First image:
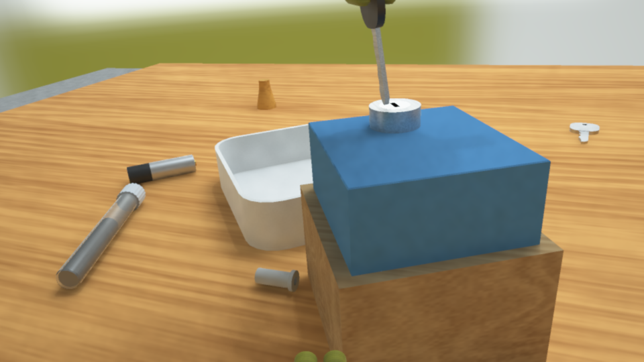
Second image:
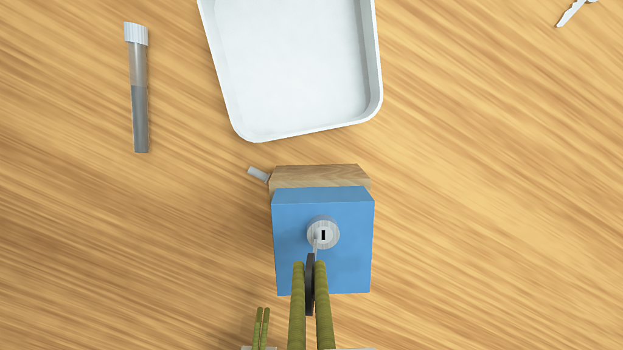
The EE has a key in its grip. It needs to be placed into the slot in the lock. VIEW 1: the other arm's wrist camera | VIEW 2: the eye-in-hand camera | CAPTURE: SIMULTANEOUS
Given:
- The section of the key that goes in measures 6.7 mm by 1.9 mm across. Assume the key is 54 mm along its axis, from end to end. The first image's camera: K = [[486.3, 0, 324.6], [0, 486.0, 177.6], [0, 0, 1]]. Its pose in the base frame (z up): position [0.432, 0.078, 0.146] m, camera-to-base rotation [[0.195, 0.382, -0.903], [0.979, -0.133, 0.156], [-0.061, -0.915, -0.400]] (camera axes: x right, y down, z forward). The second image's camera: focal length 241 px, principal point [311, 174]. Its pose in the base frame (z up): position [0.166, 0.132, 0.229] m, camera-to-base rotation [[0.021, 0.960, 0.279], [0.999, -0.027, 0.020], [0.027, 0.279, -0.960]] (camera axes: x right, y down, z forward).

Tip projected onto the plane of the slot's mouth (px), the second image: [316, 239]
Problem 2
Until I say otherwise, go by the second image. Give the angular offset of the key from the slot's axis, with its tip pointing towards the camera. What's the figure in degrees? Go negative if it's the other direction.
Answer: -6
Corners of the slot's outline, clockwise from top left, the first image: [389, 103], [394, 102], [400, 106], [394, 107]
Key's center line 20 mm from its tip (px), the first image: [378, 54]
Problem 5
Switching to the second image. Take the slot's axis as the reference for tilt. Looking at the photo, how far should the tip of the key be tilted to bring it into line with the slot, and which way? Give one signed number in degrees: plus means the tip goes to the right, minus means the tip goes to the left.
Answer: -6°
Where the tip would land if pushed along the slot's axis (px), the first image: [386, 108]
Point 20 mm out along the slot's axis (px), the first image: [394, 55]
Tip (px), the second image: [316, 240]
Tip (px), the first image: [386, 104]
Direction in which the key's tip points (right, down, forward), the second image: [0.08, -0.20, 0.98]
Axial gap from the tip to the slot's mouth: 1.6 mm
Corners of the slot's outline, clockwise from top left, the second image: [321, 230], [325, 229], [325, 240], [321, 240]
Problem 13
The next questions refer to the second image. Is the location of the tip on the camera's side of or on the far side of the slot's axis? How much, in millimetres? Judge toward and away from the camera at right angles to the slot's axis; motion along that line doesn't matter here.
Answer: 2.6 mm to the far side
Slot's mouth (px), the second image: [323, 235]
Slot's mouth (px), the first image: [394, 104]
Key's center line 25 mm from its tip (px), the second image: [313, 262]
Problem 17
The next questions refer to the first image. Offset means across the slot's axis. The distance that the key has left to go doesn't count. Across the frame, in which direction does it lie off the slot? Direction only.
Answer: left
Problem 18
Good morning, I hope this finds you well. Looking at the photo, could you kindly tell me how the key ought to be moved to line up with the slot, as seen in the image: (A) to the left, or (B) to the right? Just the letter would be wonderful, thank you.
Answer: B
